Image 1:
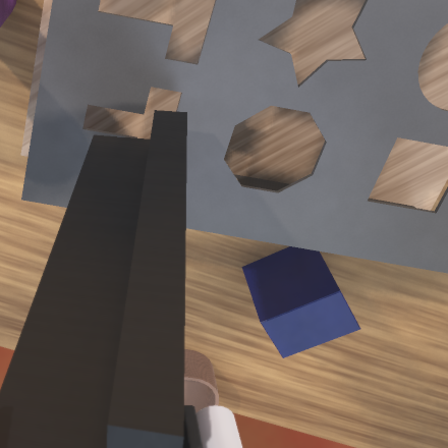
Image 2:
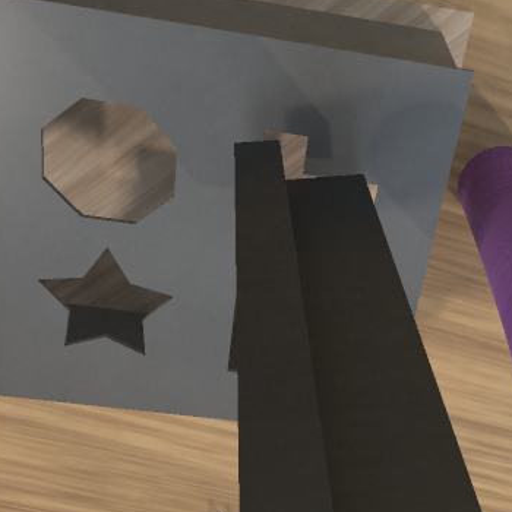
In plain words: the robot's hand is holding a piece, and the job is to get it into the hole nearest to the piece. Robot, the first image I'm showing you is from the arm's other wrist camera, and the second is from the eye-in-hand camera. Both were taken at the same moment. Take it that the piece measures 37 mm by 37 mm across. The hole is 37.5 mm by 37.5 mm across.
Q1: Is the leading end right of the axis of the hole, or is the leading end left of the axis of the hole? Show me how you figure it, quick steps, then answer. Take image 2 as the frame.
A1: Leading end at x=302, y=195, hole at x=317, y=193
Gap along the axis ≈ 12.8 mm
Pushed straight in, it lands at x=304, y=177
Its miss has a component of 14.2 px left
Scale that way ≈ 3.18 px/mm
Offset = 14.2 / 3.18 = 4.5 mm
Answer: left
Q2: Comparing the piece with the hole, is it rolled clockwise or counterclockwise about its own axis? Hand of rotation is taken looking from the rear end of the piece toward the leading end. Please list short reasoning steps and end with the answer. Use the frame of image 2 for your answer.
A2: Across its leading end, its midline runs from x=239, y=200 to x=363, y=190
Matched to the hole, that would run from x=239, y=190 to x=362, y=200
So it's rolled about 10° counterclockwise
Answer: counterclockwise
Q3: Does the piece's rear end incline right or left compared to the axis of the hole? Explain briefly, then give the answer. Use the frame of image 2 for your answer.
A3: Leading end at x=302, y=195
50 mm back along its center line: x=319, y=290
If it were straight, that would be at x=291, y=287
The difference has a component of 28.2 px right
At about 4.16 px/mm, that's 28.2 / 4.16 = 6.8 mm
Its rear end leans asin(6.8 / 50) = 8° that way, so its leading end points left
Answer: right
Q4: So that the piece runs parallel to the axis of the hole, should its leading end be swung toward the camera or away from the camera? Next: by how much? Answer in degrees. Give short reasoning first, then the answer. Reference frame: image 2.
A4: Leading end at x=302, y=195
50 mm back along its center line: x=319, y=290
If it were straight, that would be at x=291, y=287
The difference has a component of 1.5 px away from the camera
At about 3.49 px/mm, that's 1.5 / 3.49 = 0.4 mm
Its rear end leans asin(0.4 / 50) = 0° that way
Answer: 0 degrees
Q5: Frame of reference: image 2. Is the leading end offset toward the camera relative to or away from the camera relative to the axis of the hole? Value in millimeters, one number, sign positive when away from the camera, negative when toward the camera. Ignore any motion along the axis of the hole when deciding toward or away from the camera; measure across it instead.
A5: -5.2
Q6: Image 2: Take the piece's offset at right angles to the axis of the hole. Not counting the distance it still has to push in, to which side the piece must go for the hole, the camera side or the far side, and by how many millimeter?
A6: To the far side, 5.2 mm.
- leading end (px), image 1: x=138, y=150
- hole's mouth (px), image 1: x=128, y=124
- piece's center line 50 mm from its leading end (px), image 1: x=125, y=217
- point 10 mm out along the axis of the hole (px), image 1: x=129, y=135
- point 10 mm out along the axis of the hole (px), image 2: x=316, y=207
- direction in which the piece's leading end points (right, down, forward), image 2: [-0.17, -0.47, 0.87]
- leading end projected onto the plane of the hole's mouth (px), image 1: x=136, y=136
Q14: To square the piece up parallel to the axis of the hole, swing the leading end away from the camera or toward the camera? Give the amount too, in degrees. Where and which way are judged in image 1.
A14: toward, 2 degrees
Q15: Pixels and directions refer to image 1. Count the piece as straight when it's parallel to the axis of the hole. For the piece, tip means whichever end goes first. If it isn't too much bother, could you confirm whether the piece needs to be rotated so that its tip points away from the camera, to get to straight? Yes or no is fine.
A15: No
